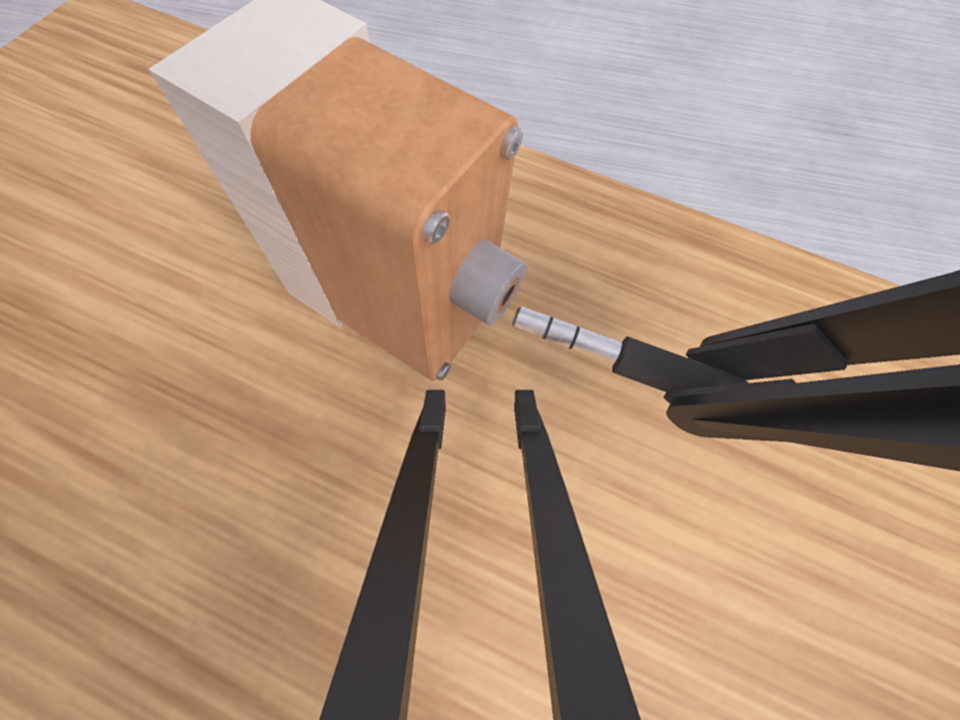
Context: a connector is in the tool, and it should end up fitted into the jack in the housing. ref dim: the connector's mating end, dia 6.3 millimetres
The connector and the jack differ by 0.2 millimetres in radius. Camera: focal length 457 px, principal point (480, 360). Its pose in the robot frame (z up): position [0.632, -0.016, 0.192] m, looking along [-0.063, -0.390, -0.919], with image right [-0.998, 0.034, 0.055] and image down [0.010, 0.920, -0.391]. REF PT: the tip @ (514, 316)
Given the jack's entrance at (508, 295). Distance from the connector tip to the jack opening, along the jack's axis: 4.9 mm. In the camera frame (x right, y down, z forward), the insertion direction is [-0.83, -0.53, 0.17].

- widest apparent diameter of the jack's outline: 24 px
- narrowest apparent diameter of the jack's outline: 5 px
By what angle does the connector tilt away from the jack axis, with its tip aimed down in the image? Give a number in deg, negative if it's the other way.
11
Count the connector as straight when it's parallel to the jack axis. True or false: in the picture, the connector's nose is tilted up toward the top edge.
False
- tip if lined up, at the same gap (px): (523, 304)
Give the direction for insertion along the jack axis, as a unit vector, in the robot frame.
[0.81, -0.58, 0.00]
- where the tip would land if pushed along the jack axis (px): (499, 306)
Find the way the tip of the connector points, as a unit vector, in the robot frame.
[0.92, -0.38, 0.02]
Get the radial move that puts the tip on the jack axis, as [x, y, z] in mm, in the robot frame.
[-2.6, -3.6, 0.2]
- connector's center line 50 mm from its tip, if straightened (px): (681, 416)
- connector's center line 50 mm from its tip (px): (692, 380)
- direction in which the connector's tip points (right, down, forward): [-0.93, -0.35, 0.07]
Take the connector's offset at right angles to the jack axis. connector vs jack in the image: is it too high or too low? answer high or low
low
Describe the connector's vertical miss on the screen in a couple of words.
Too far down
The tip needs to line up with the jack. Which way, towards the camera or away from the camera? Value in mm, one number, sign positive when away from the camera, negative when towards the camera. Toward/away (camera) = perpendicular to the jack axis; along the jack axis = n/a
2
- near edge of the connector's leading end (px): (514, 315)
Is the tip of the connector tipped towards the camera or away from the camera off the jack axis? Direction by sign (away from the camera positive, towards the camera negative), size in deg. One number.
-7
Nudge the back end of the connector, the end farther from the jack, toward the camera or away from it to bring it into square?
Toward the camera
